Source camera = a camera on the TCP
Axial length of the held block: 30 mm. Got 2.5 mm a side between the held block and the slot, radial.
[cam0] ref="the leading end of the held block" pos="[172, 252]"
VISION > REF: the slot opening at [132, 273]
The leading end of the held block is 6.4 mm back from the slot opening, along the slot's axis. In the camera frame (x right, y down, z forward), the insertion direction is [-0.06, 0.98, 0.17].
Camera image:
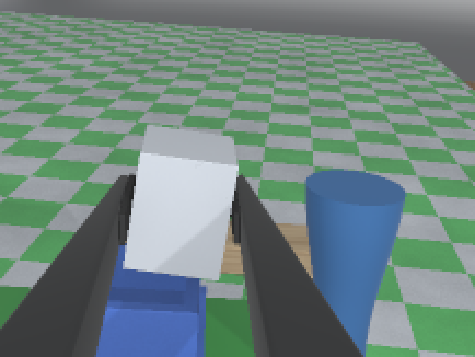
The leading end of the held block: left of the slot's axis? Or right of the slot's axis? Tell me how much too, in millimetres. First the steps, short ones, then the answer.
Lower end at [172, 252], slot at [132, 273]
Gap along the axis ≈ 6.4 mm
Pushed straight in, it lands at [171, 275]
Its miss has a component of 38.9 px right
Scale that way ≈ 3.82 px/mm
Offset = 38.9 / 3.82 = 10.2 mm
Answer: right, 10.2 mm
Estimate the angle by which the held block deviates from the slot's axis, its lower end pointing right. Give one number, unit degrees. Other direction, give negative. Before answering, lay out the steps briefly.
Lower end at [172, 252]
20 mm back along its center line: [184, 180]
If it were straight, that would be at [176, 179]
The difference has a component of 7.8 px right
At about 3.91 px/mm, that's 7.8 / 3.91 = 2.0 mm
Its top leans asin(2.0 / 20) = 6° that way, so its lower end points left
Answer: -6
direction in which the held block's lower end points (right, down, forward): [-0.16, 0.97, 0.18]
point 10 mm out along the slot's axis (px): [134, 237]
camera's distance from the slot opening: 19.2 cm
